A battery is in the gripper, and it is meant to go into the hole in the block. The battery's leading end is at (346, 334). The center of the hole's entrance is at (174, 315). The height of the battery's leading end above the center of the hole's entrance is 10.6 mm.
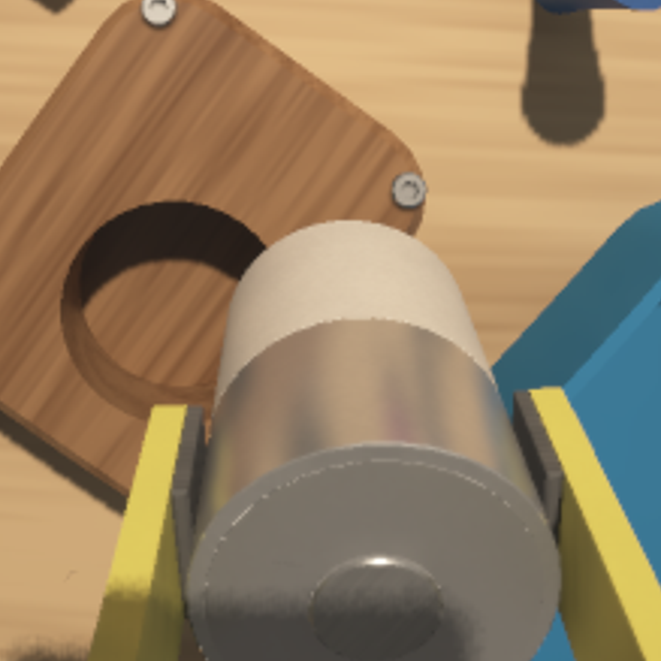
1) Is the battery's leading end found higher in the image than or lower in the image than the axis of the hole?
Lower

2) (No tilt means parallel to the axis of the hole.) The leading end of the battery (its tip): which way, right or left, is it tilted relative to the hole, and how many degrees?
Right, 3.8°

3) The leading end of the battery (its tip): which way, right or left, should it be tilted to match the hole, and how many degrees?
Left, 3.8°

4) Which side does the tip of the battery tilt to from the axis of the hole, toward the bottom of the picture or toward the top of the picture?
Up

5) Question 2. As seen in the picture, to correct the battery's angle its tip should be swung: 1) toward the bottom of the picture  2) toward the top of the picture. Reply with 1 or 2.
1

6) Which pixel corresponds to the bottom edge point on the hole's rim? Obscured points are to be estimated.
(176, 424)

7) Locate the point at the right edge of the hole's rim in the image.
(289, 314)

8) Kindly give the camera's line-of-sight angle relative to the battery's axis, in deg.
23.4

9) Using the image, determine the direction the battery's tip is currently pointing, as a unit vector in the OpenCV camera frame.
[-0.01, -0.18, 0.98]

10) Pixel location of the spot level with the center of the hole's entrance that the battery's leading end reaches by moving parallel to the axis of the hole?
(338, 318)
